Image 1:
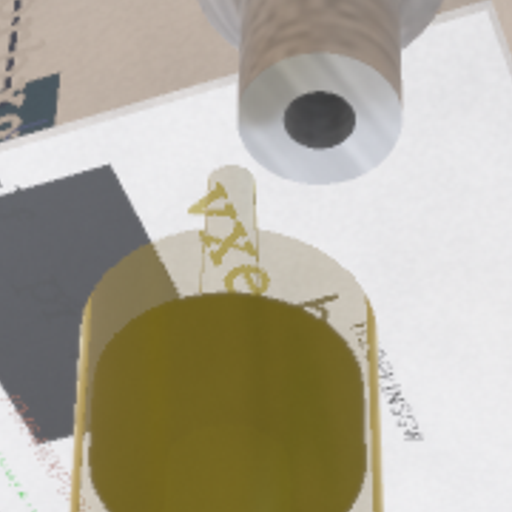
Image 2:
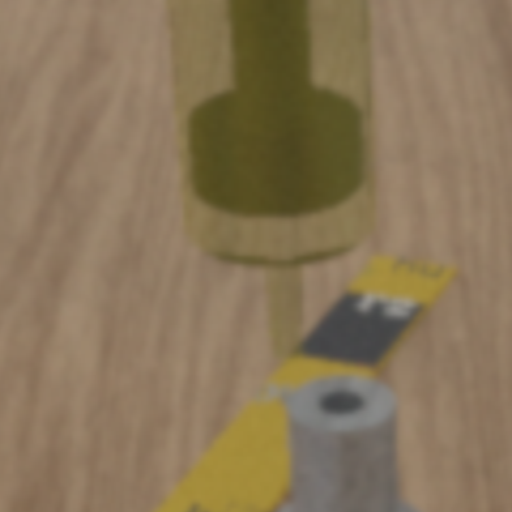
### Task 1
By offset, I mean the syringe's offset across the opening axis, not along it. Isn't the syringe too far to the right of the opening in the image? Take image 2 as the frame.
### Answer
No
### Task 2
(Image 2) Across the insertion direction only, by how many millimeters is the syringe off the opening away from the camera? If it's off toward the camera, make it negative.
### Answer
+3 mm
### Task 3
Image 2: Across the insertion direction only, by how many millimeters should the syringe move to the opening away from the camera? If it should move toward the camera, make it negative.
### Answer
-3 mm
